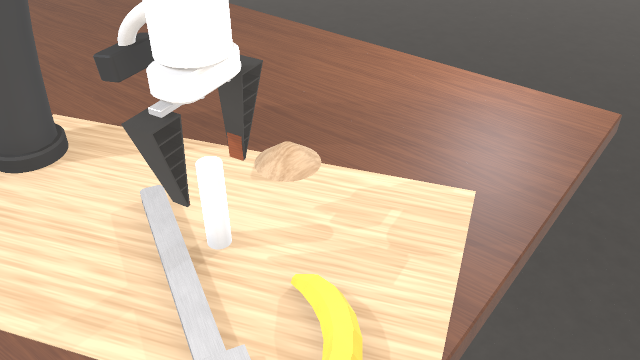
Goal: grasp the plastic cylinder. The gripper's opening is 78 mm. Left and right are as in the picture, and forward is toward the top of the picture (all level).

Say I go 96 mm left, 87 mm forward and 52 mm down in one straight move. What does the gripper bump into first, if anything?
Nothing
